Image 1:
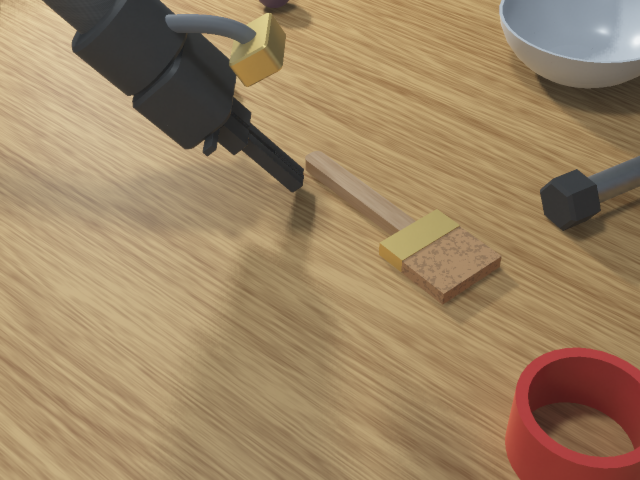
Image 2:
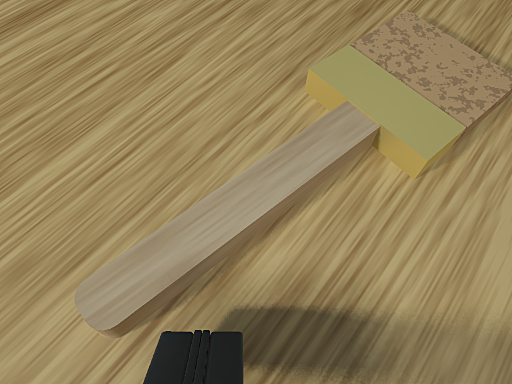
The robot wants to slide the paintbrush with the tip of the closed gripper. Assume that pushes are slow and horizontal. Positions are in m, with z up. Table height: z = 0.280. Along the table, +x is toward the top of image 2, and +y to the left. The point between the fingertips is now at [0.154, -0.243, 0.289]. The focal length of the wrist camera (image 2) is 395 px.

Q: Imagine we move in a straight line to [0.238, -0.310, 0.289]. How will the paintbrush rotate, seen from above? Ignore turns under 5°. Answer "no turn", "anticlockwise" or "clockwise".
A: no turn

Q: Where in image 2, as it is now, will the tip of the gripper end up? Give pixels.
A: [382, 133]

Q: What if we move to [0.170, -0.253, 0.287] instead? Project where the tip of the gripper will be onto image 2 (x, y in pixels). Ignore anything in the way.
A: [238, 299]

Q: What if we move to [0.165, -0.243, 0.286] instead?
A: [205, 316]

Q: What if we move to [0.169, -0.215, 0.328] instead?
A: [66, 248]

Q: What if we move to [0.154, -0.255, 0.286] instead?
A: [243, 352]
